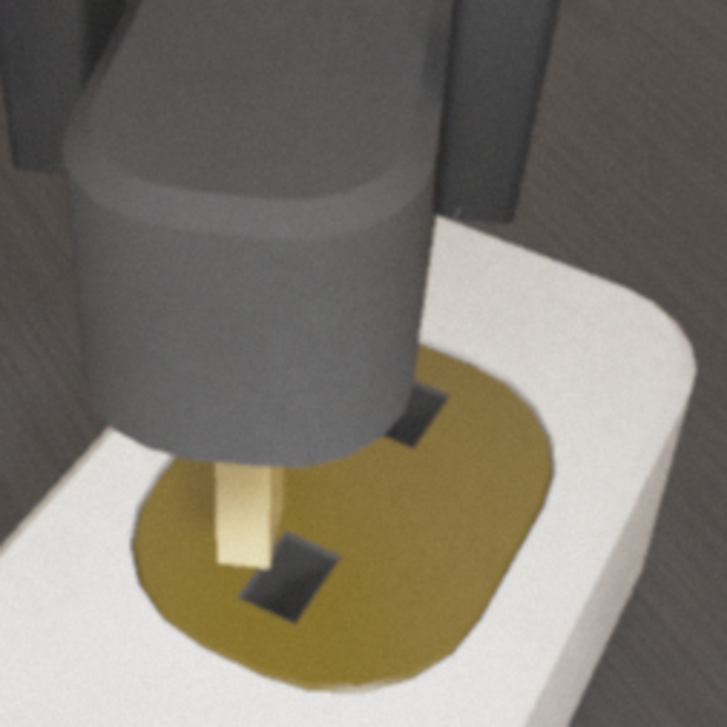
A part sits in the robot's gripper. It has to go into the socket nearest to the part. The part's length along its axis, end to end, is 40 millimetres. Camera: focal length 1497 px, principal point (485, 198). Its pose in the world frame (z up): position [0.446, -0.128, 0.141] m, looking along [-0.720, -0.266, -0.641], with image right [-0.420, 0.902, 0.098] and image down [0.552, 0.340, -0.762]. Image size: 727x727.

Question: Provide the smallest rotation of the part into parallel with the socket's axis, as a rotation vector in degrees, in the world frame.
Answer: [-1, 2, 0]
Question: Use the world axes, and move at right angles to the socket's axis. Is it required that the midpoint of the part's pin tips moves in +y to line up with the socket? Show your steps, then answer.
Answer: Move right ≈ 7.0 mm, along [-0.47, 0.88, 0.00]
Move away from the camera ≈ 2.3 mm, along [-0.88, -0.47, 0.00]
y: 7.0 × 0.88 + 2.3 × -0.47 = 5.1 mm
Final answer: Yes
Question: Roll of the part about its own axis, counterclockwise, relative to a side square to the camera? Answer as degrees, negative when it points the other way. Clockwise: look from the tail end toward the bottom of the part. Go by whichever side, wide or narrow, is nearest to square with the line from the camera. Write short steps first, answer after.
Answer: Across its bottom, its midline runs from (251, 435) to (297, 440)
Square to the camera, that would run from (251, 438) to (297, 438)
So it's rolled about 9° clockwise
Final answer: -9
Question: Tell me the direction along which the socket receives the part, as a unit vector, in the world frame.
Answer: [0.00, 0.00, -1.00]
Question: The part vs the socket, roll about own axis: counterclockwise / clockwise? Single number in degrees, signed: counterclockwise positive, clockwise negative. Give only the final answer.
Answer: +21
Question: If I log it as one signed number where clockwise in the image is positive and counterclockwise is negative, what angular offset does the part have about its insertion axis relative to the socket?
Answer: -21°
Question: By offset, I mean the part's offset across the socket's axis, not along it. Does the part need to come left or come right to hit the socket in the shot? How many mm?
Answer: Right, 7.0 mm
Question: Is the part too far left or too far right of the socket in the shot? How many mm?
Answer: Left, 7.0 mm
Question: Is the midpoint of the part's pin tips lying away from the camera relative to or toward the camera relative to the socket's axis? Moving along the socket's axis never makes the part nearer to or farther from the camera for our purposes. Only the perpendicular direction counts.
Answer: Toward
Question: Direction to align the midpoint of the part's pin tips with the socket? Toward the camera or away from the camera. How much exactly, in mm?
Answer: Away, 2.3 mm
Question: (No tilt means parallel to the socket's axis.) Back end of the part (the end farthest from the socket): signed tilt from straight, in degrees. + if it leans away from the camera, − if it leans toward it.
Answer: 3°
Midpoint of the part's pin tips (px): (274, 438)
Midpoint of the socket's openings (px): (351, 488)
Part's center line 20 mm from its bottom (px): (276, 260)
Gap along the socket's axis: 9.5 mm
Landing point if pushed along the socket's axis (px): (273, 507)
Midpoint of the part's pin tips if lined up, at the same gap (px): (356, 419)
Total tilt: 3 deg
